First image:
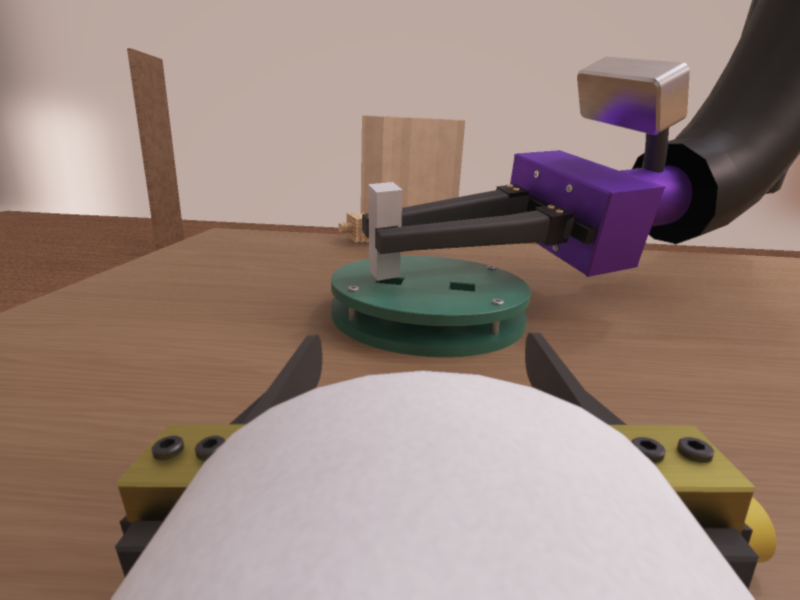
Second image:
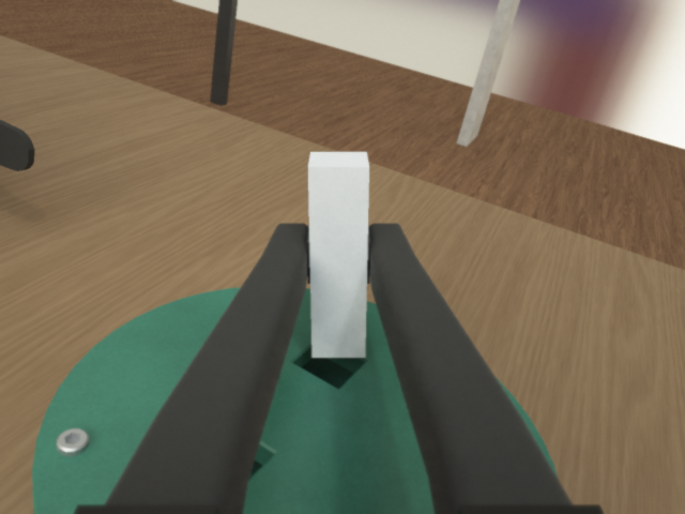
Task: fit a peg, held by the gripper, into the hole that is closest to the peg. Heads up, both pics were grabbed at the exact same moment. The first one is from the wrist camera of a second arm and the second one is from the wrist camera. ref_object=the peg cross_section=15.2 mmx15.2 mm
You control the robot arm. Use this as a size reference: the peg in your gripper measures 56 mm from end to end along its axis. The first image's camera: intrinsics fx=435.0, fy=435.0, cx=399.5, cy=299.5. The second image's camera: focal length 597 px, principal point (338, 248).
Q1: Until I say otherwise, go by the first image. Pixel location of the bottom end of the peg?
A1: (384, 273)
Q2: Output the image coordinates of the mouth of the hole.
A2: (390, 280)
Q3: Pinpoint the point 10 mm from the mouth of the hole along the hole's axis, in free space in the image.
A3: (390, 265)
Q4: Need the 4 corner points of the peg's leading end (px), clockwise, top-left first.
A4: (369, 269), (391, 266), (399, 276), (377, 280)
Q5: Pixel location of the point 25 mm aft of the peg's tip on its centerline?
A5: (384, 236)
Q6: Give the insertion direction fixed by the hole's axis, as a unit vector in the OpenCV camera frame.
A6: [-0.05, 0.94, 0.33]
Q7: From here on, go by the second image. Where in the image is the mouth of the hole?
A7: (329, 360)
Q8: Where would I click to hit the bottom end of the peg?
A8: (338, 343)
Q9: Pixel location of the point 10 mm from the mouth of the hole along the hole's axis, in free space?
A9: (336, 334)
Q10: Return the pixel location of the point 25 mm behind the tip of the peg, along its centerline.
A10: (338, 266)
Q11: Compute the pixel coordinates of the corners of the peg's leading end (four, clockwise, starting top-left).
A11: (314, 330), (363, 330), (365, 357), (311, 357)
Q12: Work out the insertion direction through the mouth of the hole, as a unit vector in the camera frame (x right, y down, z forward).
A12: [-0.19, 0.86, 0.47]
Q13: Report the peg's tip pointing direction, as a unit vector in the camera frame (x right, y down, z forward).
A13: [0.00, 0.92, 0.39]
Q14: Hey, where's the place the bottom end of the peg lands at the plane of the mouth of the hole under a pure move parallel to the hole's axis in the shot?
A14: (335, 354)
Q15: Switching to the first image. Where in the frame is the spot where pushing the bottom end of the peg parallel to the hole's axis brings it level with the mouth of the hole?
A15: (384, 279)
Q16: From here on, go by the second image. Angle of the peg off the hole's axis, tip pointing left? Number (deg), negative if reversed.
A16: -12
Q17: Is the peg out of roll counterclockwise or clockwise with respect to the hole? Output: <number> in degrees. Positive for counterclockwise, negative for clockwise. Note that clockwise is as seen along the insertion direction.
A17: 31
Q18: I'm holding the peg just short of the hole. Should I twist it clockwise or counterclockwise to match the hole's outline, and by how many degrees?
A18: Clockwise, 31 degrees.
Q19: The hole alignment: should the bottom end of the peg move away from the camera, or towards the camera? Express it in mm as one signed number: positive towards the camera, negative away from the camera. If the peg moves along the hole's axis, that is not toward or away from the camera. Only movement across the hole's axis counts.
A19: 3.5
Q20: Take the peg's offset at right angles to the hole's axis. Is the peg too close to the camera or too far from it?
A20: Too far
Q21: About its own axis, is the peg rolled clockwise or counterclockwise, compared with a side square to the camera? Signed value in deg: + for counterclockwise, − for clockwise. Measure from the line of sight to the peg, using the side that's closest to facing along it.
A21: 0
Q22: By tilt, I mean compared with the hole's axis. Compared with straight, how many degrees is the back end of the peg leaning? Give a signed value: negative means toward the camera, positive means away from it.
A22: +4°
